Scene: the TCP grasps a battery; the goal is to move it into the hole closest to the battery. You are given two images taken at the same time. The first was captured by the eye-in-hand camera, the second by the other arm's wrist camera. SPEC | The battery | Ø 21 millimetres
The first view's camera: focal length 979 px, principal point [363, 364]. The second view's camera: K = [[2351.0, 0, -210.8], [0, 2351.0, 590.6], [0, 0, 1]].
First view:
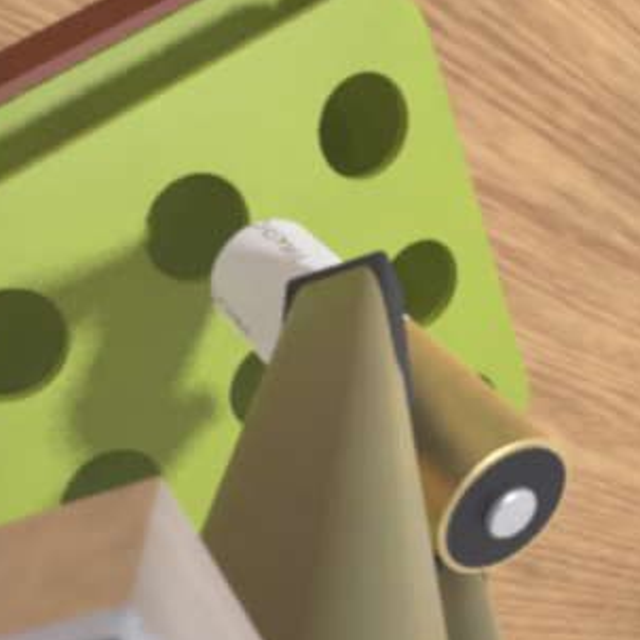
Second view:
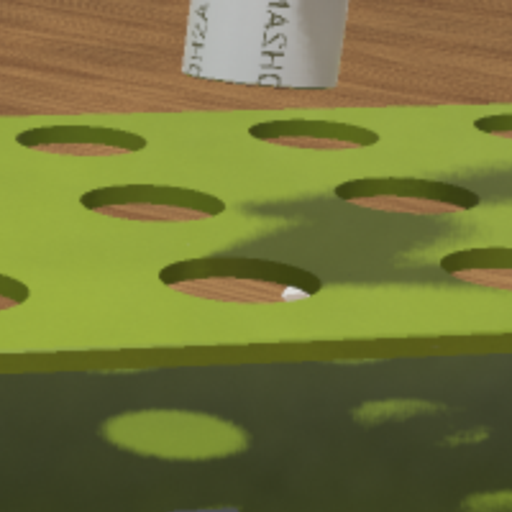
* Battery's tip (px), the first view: [265, 273]
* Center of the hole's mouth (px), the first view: [198, 229]
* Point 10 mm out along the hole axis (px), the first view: [220, 243]
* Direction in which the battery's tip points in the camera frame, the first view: [-0.51, -0.49, 0.71]
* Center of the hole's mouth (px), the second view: [239, 279]
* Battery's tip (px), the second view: [258, 81]
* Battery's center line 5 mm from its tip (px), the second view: [263, 44]
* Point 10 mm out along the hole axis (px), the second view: [246, 210]
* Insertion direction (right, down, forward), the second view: [-0.01, 0.91, 0.41]
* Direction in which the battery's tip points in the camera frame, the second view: [-0.08, 0.95, 0.29]
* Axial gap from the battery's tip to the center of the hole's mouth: 0.0279 m
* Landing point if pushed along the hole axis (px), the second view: [240, 278]
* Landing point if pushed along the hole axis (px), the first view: [198, 231]
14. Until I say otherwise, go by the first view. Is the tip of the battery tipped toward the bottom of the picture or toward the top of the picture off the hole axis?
Up
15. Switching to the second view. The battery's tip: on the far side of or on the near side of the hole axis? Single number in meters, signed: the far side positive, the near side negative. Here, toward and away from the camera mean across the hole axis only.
0.0005
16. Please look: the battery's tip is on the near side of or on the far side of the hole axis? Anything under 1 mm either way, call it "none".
none
